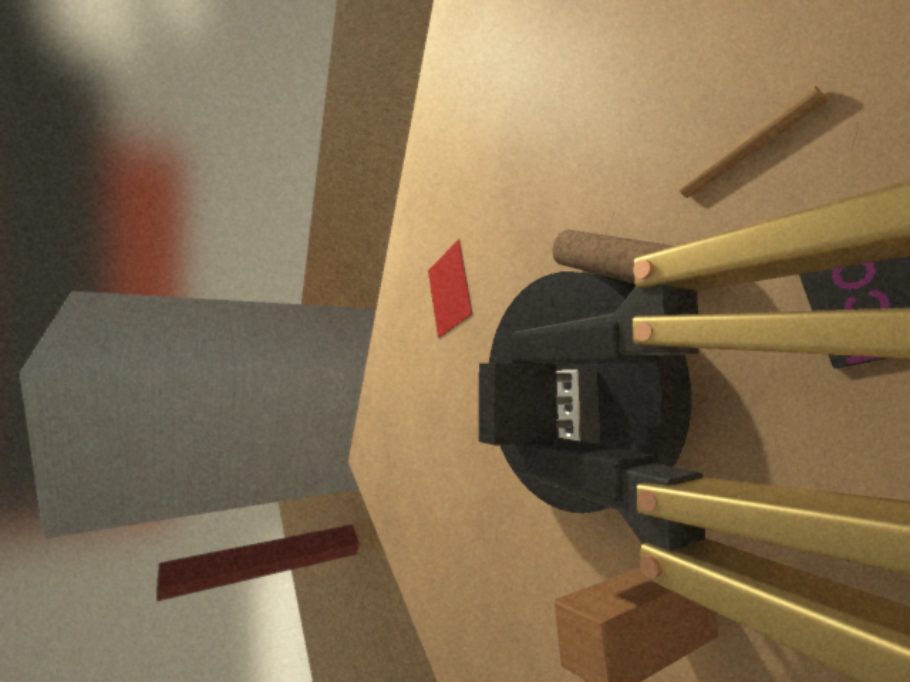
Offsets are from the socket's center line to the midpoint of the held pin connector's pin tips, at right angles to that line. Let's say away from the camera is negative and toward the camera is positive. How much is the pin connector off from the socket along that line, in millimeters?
+5.1 mm
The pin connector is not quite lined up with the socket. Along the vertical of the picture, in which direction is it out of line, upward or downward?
Upward
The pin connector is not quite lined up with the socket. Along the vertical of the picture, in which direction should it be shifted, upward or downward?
Downward
